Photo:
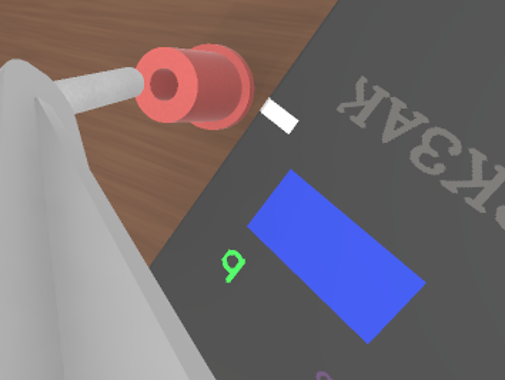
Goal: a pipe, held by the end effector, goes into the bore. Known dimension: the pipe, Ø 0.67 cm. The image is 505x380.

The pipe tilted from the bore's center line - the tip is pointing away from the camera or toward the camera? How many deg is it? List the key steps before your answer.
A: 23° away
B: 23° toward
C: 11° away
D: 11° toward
Tip at (129, 82)
20 mm back along its center line: (83, 93)
If it were straight, that would be at (66, 79)
The difference has a component of 14.8 px toward the camera
At about 3.85 px/mm, that's 14.8 / 3.85 = 3.8 mm
Its rear end leans asin(3.8 / 20) = 11° that way, so its tip points away from the camera
Answer: C
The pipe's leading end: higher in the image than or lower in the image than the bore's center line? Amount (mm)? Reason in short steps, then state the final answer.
Tip at (129, 82), bore at (163, 84)
Gap along the axis ≈ 12.4 mm
Pushed straight in, it lands at (163, 83)
Its miss has a component of 0.7 px up in the image
Scale that way ≈ 4.37 px/mm
Offset = 0.7 / 4.37 = 0.2 mm
Answer: 0.2 mm higher
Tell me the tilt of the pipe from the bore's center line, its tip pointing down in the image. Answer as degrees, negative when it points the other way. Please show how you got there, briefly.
Tip at (129, 82)
20 mm back along its center line: (83, 93)
If it were straight, that would be at (66, 79)
The difference has a component of 12.9 px down in the image
At about 5.19 px/mm, that's 12.9 / 5.19 = 2.5 mm
Its rear end leans asin(2.5 / 20) = 7° that way, so its tip points up in the image
Answer: -7
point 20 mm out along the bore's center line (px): (107, 82)
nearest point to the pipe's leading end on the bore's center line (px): (130, 83)
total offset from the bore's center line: 0.2 mm
